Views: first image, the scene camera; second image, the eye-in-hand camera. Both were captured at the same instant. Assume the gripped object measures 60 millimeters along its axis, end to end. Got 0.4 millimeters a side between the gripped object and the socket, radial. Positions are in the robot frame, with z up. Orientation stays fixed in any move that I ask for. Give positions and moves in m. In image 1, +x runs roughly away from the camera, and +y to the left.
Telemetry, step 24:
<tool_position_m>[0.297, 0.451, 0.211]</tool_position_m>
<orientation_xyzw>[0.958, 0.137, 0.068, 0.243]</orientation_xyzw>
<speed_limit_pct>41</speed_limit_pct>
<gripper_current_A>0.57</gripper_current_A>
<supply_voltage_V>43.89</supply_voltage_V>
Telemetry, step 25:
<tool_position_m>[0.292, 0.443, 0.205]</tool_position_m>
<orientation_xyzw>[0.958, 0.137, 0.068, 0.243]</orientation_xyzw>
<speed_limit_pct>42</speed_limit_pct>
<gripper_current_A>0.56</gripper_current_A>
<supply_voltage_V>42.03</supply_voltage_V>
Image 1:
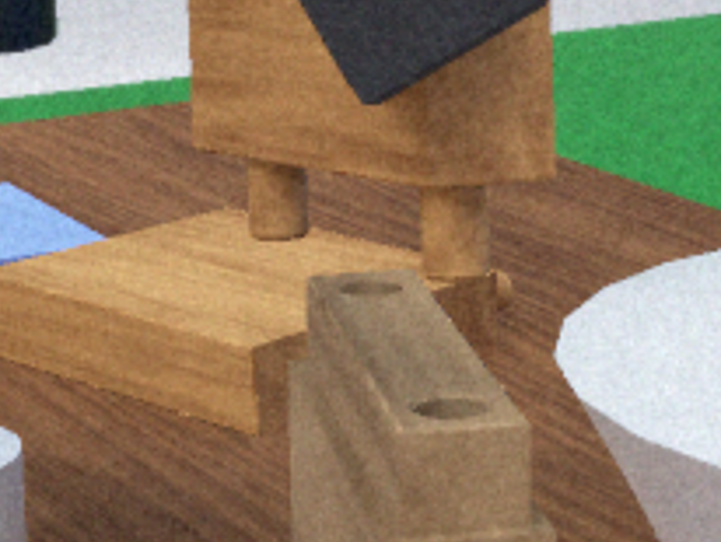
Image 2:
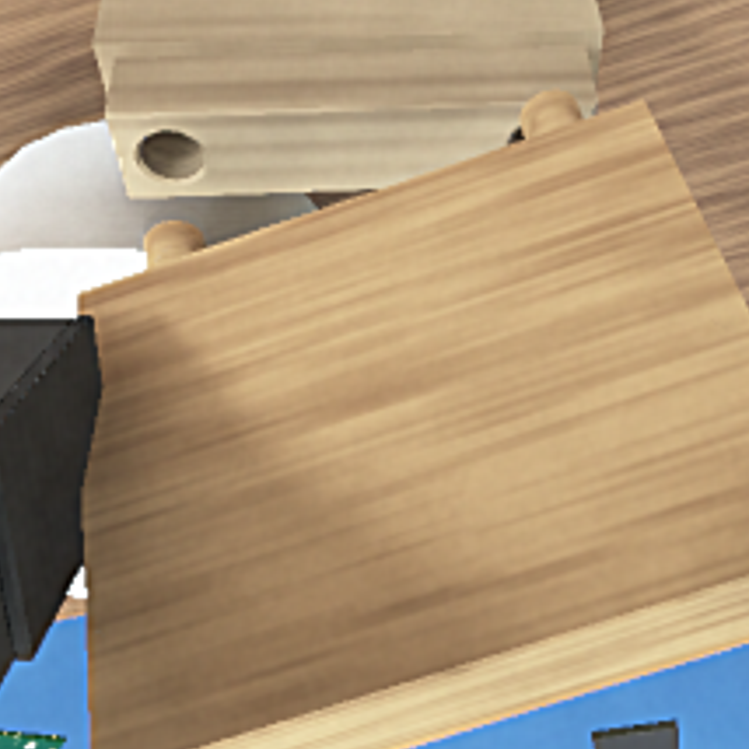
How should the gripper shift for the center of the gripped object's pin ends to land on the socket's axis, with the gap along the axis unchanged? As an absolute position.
[0.293, 0.439, 0.205]

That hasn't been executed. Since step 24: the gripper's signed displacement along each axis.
[-0.005, -0.008, -0.006]

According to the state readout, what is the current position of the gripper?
[0.292, 0.443, 0.205]
